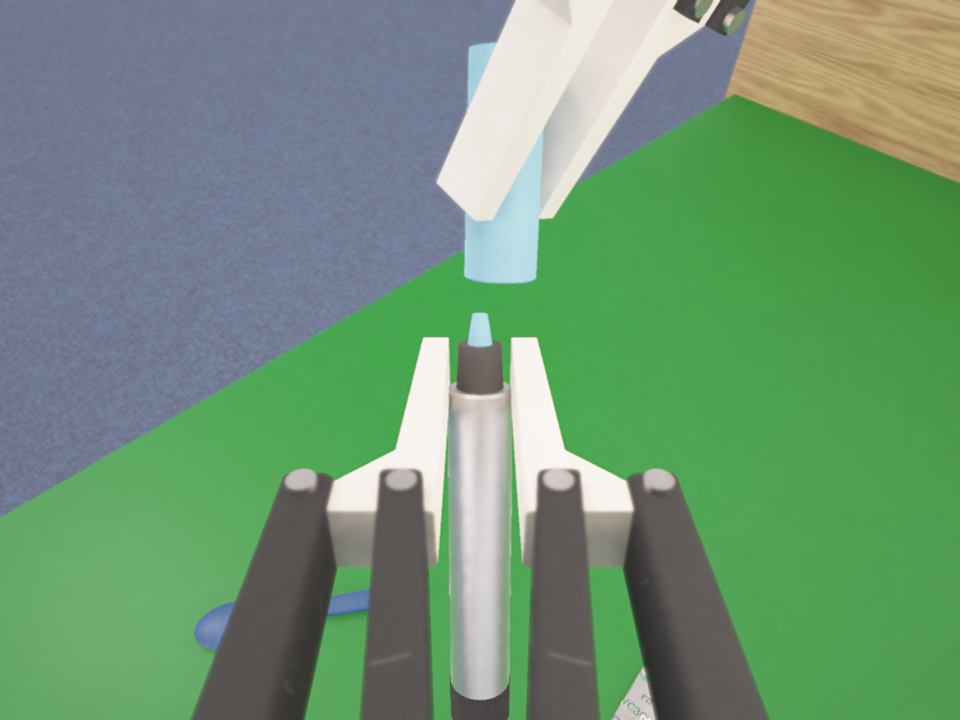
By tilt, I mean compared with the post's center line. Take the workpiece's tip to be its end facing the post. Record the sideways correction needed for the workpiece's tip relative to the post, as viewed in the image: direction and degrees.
Right, 2°
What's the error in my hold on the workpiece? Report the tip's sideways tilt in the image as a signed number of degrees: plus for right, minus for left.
-2°
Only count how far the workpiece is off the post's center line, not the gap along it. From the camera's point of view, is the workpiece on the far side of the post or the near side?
The far side
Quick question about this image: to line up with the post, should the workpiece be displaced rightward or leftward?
It should be displaced leftward.
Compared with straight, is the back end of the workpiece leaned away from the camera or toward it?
Toward the camera
